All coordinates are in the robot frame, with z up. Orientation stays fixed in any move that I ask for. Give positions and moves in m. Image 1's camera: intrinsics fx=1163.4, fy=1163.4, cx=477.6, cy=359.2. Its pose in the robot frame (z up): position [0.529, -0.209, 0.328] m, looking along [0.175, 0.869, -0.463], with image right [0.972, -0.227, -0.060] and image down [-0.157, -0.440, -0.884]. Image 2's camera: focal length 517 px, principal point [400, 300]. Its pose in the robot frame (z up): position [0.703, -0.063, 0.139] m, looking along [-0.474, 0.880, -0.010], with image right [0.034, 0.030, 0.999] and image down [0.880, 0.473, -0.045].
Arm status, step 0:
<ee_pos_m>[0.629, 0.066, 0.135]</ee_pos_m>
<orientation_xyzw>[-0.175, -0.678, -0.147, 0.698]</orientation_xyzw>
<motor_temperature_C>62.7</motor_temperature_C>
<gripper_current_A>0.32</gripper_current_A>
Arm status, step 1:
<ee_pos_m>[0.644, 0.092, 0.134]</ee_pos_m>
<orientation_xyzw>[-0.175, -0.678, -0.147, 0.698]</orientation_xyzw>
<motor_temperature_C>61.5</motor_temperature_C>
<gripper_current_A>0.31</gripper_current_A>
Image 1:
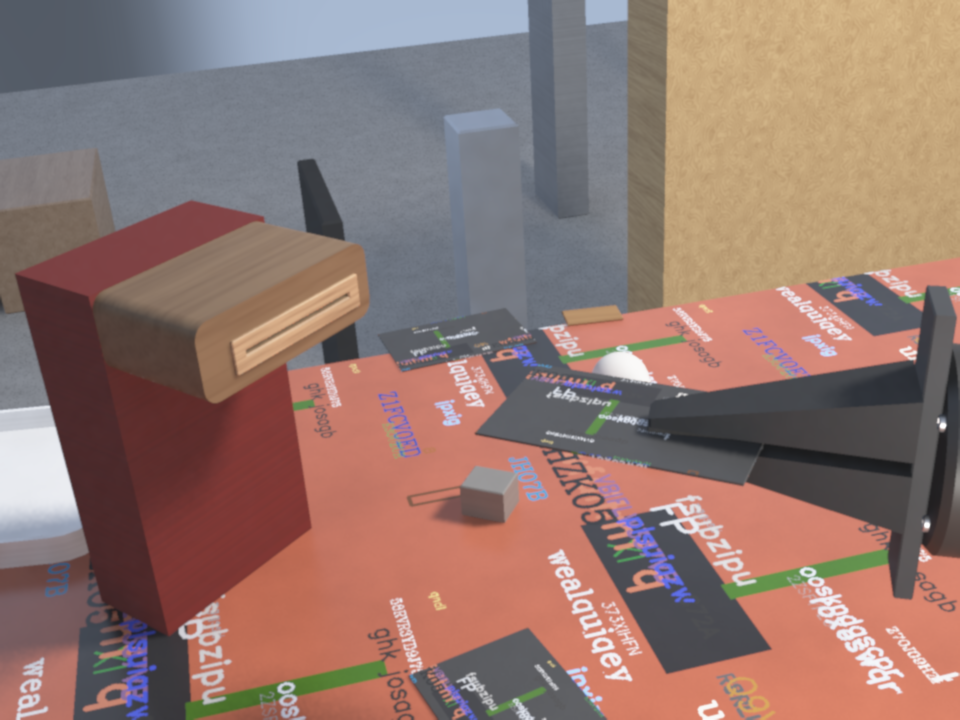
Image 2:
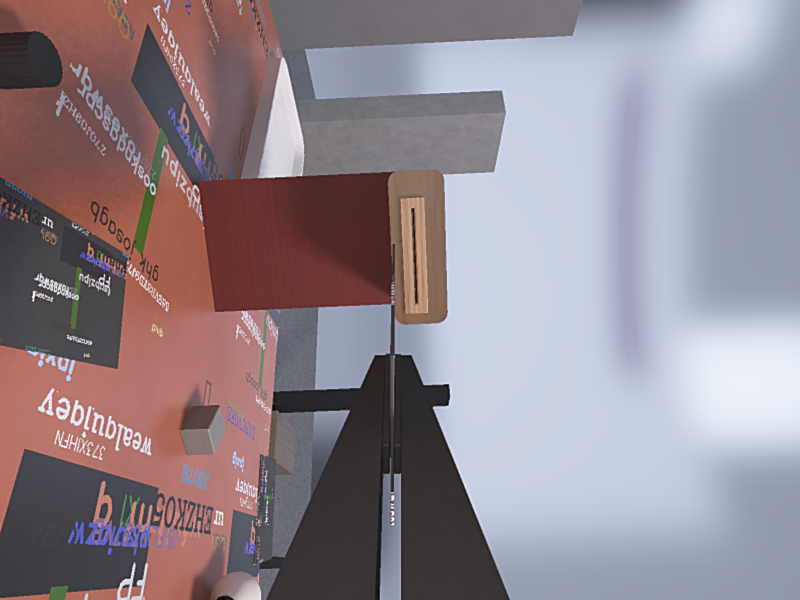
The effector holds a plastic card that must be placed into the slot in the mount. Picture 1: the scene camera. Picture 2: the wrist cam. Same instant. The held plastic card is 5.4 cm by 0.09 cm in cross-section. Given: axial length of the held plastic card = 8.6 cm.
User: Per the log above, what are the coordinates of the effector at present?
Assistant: [0.644, 0.092, 0.134]

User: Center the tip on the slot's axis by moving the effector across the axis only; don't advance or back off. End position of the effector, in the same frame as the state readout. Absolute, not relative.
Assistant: [0.639, 0.087, 0.145]

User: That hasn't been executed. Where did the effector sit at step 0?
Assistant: [0.629, 0.066, 0.135]

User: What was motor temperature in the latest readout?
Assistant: 61.5 C
